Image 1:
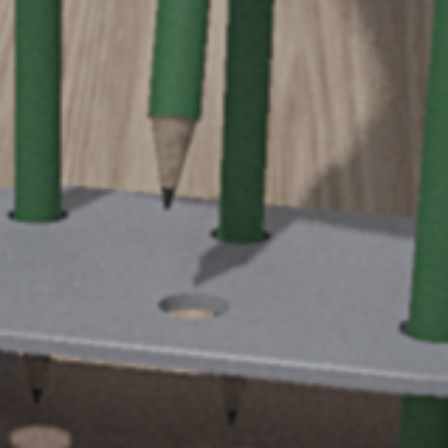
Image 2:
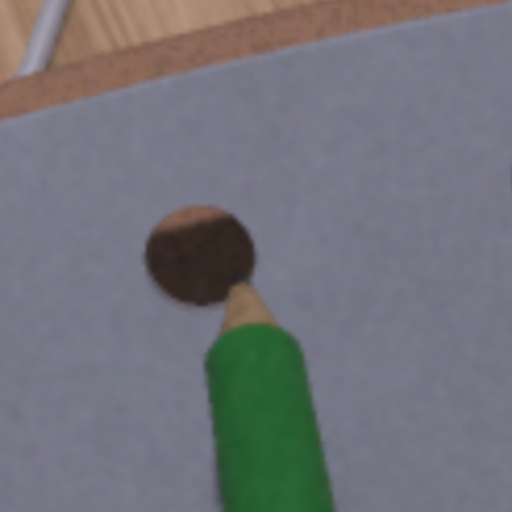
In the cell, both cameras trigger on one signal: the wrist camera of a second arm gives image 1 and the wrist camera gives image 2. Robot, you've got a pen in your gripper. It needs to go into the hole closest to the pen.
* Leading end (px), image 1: [166, 210]
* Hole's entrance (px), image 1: [194, 305]
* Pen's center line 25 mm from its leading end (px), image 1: [181, 35]
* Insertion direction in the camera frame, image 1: [-0.07, 0.96, 0.28]
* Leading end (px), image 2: [238, 274]
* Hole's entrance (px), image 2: [200, 259]
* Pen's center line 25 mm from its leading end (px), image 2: [270, 460]
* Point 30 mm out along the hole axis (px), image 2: [184, 349]
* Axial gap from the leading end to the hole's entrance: 14 mm
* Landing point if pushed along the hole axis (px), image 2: [241, 238]
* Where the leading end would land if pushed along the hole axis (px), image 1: [163, 304]

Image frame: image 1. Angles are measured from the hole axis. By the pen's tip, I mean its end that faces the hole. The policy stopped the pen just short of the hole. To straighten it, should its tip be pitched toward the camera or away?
Its tip should be pitched away from the camera.

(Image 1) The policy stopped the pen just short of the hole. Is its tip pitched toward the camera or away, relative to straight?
Its tip is pitched toward the camera.

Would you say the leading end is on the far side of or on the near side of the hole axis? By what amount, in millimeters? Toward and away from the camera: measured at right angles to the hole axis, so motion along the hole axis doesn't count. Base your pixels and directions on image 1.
0 mm

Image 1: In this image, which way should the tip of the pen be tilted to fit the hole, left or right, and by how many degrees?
Right, 3 degrees

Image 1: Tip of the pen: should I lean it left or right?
Right.

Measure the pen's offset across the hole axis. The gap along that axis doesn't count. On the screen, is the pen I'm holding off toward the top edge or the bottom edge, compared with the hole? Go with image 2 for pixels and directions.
top

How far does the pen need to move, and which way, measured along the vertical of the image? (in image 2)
2 mm toward the bottom

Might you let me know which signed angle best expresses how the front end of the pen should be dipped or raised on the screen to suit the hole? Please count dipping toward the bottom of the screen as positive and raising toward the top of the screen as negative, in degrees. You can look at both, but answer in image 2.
+18°

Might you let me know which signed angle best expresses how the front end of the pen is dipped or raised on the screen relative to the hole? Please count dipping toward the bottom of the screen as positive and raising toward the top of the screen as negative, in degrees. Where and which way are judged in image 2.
-18°

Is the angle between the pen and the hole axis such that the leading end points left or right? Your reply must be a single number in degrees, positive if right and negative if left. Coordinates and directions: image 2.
-6

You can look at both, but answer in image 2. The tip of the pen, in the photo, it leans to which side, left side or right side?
left
